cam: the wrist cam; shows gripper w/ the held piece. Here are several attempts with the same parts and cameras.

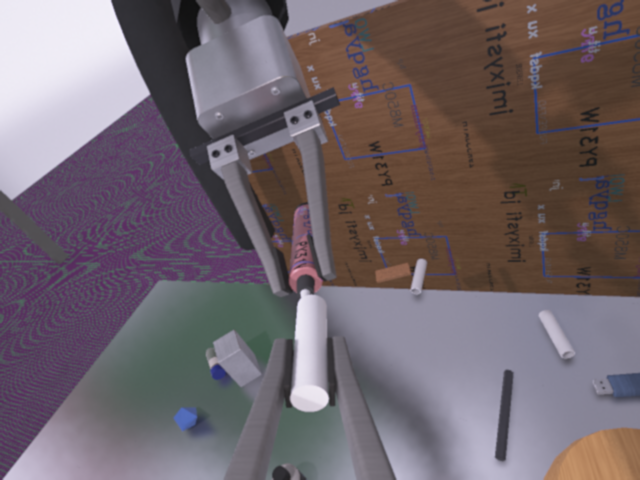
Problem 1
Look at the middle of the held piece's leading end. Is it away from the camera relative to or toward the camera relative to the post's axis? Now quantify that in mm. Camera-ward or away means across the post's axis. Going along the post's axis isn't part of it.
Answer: toward, 4.2 mm

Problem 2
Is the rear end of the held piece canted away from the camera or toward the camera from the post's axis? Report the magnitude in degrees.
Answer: toward, 1°

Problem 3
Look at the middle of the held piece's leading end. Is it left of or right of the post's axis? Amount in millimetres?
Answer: right, 3.2 mm

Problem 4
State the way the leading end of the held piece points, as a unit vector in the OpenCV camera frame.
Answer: [0.00, -0.47, 0.88]

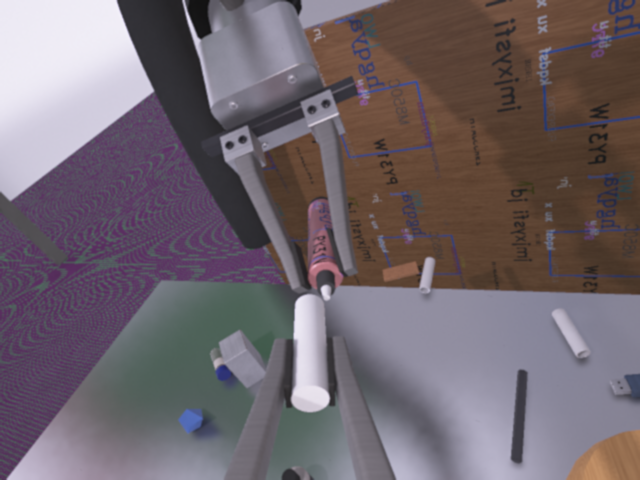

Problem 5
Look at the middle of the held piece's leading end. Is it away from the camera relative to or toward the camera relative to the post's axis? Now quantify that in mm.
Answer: away, 2.4 mm

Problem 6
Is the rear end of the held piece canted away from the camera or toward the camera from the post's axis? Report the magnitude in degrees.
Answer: 0°

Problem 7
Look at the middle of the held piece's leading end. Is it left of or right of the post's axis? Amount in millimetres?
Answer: left, 7.7 mm

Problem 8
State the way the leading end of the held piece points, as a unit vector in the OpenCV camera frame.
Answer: [-0.03, -0.48, 0.88]

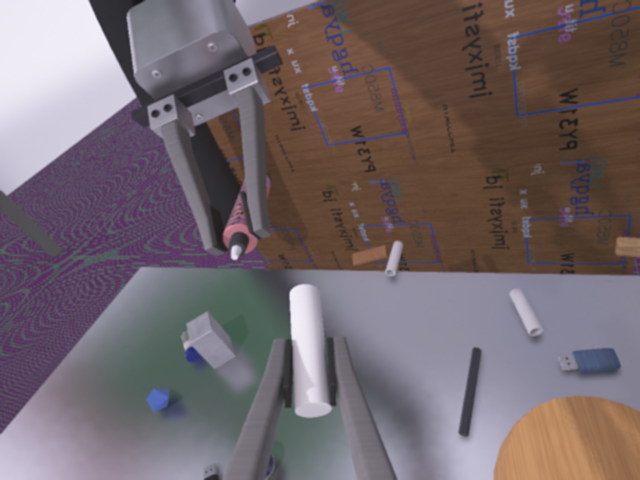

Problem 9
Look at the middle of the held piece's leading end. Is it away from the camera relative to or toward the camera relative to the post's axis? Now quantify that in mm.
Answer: away, 1.6 mm

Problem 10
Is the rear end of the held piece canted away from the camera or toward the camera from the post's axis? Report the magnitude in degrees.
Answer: away, 15°

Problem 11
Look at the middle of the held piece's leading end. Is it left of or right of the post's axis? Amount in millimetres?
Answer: right, 33.4 mm

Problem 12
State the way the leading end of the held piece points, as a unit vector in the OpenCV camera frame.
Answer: [-0.09, -0.71, 0.70]

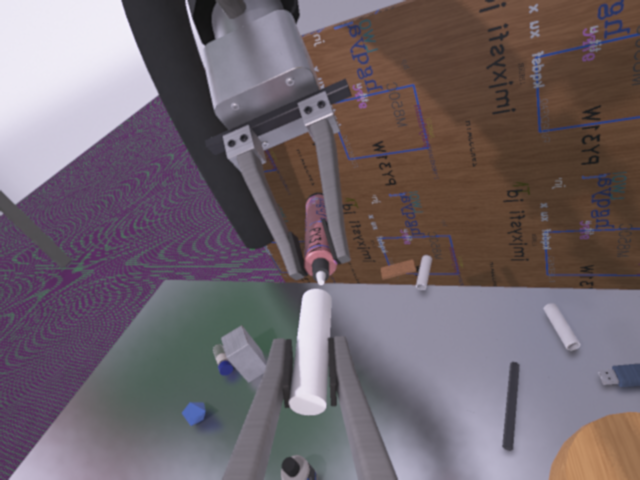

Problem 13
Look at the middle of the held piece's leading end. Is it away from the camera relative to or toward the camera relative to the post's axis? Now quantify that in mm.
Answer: toward, 3.8 mm

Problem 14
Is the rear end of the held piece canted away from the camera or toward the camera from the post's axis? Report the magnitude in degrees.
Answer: away, 8°

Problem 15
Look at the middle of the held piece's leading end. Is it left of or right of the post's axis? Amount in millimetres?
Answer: left, 2.0 mm

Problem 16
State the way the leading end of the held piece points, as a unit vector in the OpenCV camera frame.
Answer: [0.06, -0.60, 0.80]

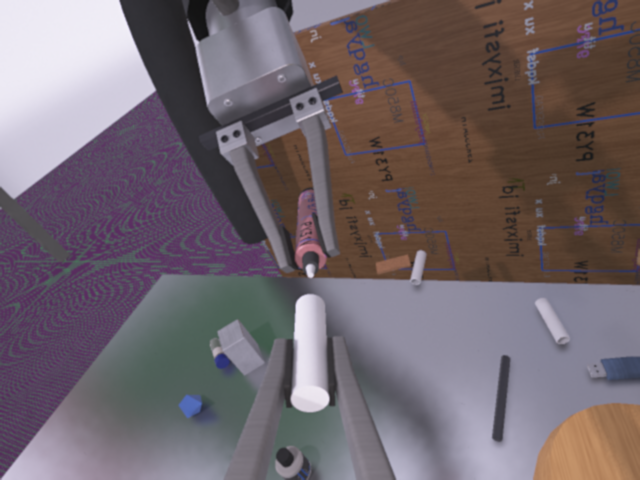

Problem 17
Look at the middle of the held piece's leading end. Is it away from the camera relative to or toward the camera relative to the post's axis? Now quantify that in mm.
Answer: 0.0 mm

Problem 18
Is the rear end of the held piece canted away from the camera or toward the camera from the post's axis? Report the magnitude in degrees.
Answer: 0°

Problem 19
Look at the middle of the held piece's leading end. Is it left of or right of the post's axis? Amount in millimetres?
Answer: 0.0 mm

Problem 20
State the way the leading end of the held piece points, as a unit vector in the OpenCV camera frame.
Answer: [-0.02, -0.48, 0.88]

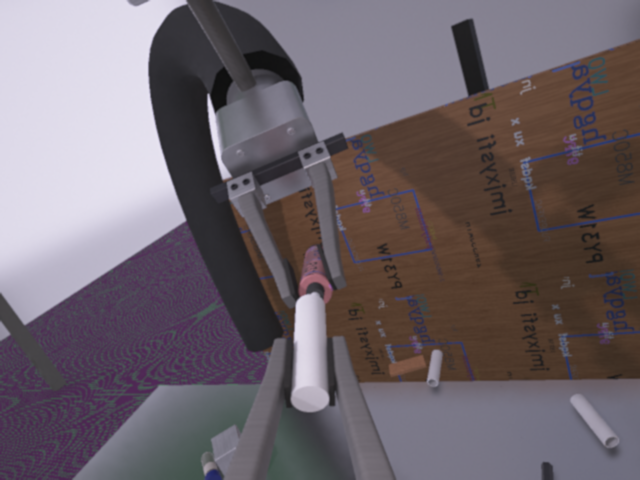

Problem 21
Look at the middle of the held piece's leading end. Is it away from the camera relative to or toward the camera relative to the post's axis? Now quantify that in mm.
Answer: away, 0.2 mm

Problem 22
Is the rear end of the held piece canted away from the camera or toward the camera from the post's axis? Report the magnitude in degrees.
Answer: away, 19°

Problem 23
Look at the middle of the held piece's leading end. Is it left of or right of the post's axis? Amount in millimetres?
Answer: left, 1.8 mm

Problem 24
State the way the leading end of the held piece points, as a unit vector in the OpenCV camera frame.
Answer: [-0.02, -0.48, 0.88]

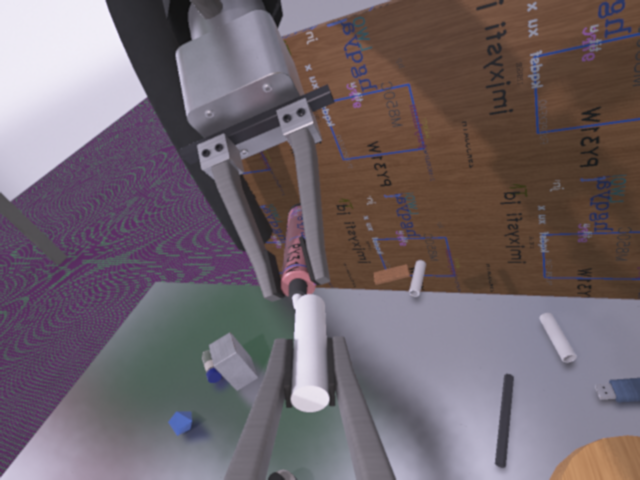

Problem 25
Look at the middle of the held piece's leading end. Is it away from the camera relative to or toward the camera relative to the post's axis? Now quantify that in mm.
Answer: toward, 1.9 mm

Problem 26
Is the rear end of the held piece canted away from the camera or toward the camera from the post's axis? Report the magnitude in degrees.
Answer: 0°

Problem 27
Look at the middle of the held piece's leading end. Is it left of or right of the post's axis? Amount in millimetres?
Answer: right, 6.0 mm

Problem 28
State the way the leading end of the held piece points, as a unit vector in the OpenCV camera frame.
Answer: [-0.02, -0.48, 0.88]

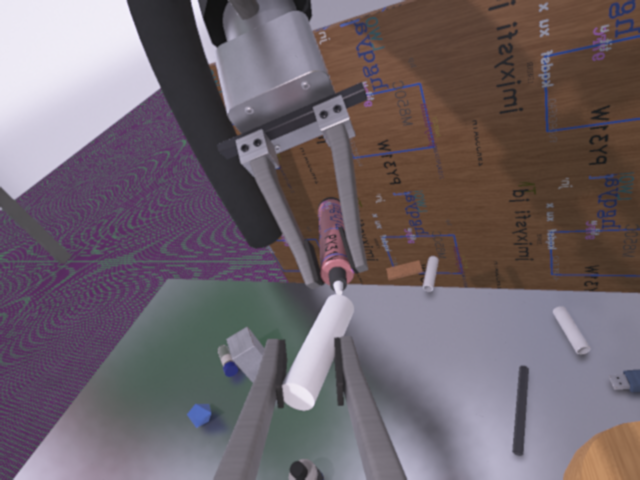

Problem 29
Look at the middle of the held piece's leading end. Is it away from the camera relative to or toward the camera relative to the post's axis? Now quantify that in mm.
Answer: toward, 3.1 mm

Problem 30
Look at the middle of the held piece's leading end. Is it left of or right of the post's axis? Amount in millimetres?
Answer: left, 0.1 mm

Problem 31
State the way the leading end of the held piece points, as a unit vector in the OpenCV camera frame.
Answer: [0.33, -0.48, 0.81]
